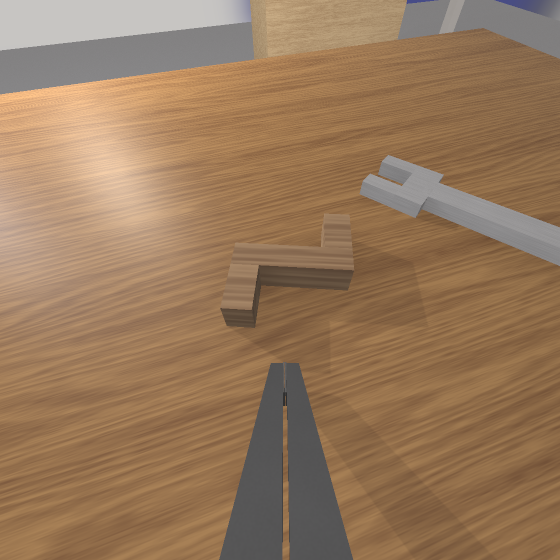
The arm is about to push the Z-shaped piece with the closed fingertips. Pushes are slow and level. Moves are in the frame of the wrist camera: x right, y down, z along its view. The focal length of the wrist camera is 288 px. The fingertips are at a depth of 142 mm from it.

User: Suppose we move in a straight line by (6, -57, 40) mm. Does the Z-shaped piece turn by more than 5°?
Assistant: No

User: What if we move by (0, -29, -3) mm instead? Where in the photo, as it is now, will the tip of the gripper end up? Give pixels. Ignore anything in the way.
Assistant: (285, 309)

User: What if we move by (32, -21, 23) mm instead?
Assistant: (340, 318)

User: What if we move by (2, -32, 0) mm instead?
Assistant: (288, 303)
